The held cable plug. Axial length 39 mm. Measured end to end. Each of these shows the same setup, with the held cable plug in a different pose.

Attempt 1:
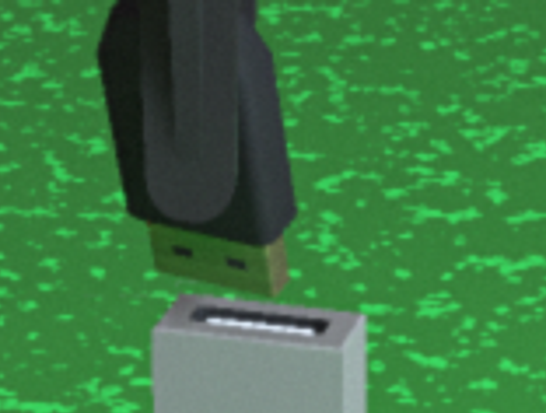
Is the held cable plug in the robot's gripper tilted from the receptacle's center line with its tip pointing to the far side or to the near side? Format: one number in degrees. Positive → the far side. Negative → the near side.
15
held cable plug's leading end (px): (223, 275)
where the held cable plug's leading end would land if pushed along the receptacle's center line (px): (223, 334)
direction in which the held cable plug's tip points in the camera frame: [0.06, 0.70, 0.71]

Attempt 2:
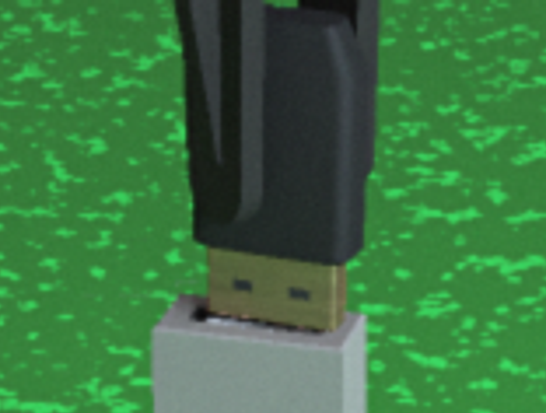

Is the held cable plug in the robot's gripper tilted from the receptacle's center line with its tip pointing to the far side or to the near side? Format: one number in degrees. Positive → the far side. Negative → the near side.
-3
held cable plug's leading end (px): (276, 317)
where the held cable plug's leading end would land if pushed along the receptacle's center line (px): (276, 323)
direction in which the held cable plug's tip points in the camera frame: [-0.06, 0.89, 0.45]

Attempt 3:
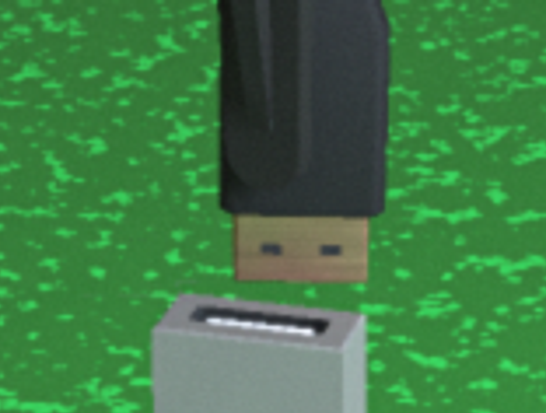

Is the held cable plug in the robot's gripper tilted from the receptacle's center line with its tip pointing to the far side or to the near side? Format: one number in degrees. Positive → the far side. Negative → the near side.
-4
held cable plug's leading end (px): (299, 277)
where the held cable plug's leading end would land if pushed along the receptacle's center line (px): (299, 293)
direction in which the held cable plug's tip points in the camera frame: [-0.06, 0.90, 0.44]

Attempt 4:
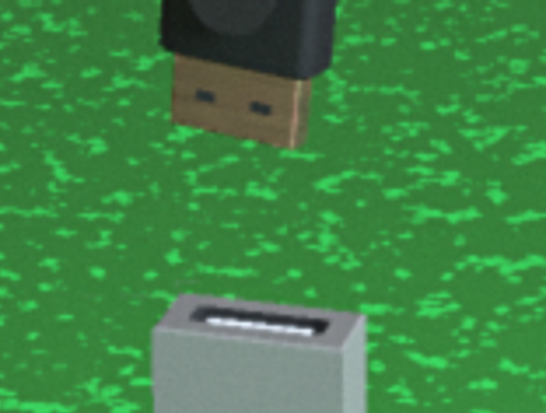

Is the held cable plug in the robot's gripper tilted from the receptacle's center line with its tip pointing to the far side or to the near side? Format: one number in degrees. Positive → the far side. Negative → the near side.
-5
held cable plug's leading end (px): (237, 133)
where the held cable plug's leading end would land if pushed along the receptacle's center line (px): (238, 309)
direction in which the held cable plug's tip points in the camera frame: [-0.13, 0.90, 0.41]
